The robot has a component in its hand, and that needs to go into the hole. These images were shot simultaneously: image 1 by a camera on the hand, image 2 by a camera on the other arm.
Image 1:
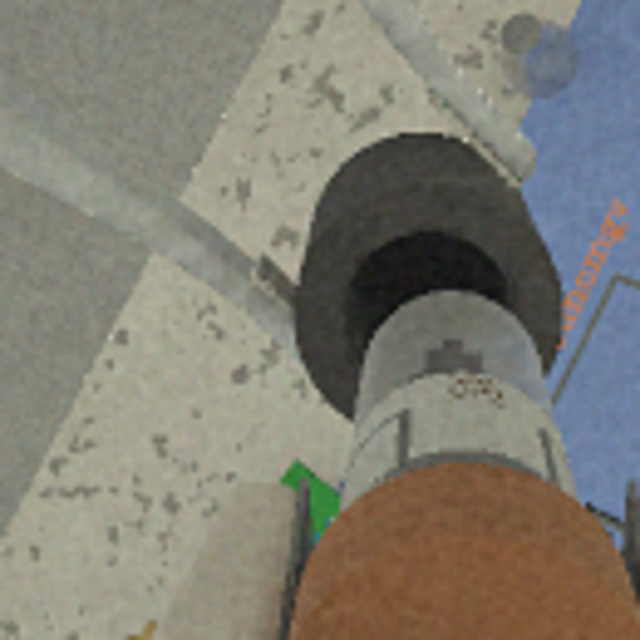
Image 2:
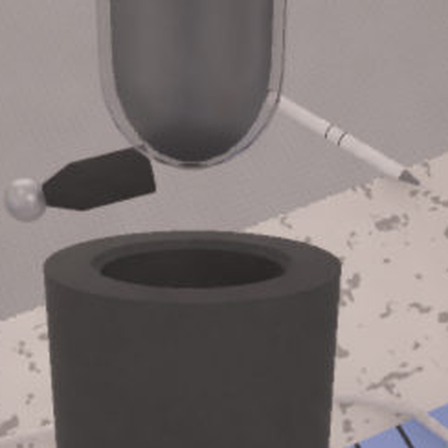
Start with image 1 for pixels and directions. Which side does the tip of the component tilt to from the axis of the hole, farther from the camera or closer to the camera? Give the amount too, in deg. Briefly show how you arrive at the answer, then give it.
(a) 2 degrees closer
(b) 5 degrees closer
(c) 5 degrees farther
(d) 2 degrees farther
If it were straight, the component would be seen about 17° from end-on
It's seen about 15° from end-on
Its back end leans 17 - 15 = 2° closer to the camera, so its tip points farther from the camera
Answer: d
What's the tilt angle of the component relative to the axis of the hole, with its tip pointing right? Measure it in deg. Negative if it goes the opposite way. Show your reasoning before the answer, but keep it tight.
Tip at [450, 357]
50 mm back along its center line: [458, 498]
If it were straight, that would be at [473, 512]
The difference has a component of 13.0 px left
At about 10.77 px/mm, that's 13.0 / 10.77 = 1.2 mm
Its back end leans asin(1.2 / 50) = 1° that way, so its tip points right
Answer: 1
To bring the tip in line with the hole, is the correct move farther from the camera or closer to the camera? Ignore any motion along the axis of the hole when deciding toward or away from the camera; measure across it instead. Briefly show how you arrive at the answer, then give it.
Image 1: tip at [450, 357], hole at [429, 317]
Image 2: tip at [192, 166], hole at [192, 261]
Let g be the gap along the axis, d the offset away from image 1's camera, and s the offset to the right in image 1
s ≈ 2.1 mm
In image 1 it looks 5.3 mm out along the axis: 0.26 g + 0.96 d - 0.02 s = 5.3
In image 2 it looks 11.1 mm out along the axis: 0.97 g + 0.19 d + 0.14 s = 11.1
Solving: g = 10.6 mm, d = 2.7 mm
Answer: Closer
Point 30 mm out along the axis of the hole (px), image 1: [436, 387]
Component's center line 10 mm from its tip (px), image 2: [191, 76]
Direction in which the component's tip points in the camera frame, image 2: [0.00, 0.89, 0.45]
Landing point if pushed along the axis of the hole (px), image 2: [192, 254]
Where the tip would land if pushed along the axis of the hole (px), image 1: [447, 334]
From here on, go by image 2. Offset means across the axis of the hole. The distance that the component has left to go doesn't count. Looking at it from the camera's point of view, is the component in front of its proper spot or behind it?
behind
